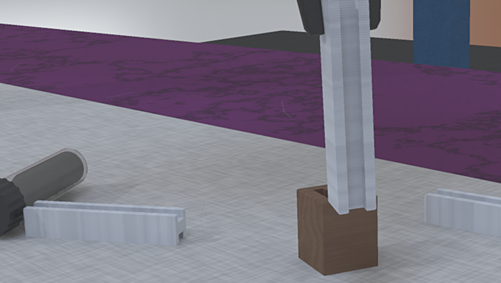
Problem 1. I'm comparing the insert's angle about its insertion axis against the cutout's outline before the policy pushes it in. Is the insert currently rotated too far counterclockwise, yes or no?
No.
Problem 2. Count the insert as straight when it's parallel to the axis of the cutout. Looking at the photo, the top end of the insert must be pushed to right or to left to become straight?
right
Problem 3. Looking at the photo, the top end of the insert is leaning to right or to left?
left
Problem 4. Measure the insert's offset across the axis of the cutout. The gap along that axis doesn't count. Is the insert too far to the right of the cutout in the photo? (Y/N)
Y
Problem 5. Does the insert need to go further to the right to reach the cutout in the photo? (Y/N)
N
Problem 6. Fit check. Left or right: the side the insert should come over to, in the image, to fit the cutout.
Left
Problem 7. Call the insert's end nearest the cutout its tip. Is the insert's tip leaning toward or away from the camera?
It's leaning away from the camera.
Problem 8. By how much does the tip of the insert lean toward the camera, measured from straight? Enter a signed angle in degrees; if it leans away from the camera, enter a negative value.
-4°
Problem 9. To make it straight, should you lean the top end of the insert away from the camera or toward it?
away
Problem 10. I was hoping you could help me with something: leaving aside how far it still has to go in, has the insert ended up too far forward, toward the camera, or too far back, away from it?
forward
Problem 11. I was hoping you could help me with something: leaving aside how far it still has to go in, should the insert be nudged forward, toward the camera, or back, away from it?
back
